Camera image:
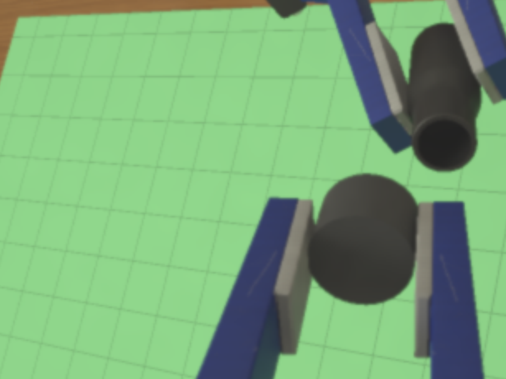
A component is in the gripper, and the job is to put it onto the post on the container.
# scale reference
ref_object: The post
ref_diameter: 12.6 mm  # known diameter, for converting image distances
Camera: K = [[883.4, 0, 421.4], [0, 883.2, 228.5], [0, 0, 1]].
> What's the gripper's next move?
Tilt the component's rear end 3° to the right, pivoting on its leading end. Shift the component 12.6 mm to the right and 5.8 mm toward the viewer. Then slide it straight on.

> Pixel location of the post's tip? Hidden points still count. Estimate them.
[444, 144]

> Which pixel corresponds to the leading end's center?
[370, 216]

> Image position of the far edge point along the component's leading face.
[369, 257]

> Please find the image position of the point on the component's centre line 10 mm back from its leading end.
[363, 248]

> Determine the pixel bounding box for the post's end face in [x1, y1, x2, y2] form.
[411, 114, 477, 173]

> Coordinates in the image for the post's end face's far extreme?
[442, 173]

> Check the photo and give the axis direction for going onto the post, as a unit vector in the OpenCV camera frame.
[0.02, -0.55, 0.84]

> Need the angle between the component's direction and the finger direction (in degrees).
3°

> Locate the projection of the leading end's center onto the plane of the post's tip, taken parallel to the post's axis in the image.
[377, 166]

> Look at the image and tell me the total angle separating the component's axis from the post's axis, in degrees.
3°
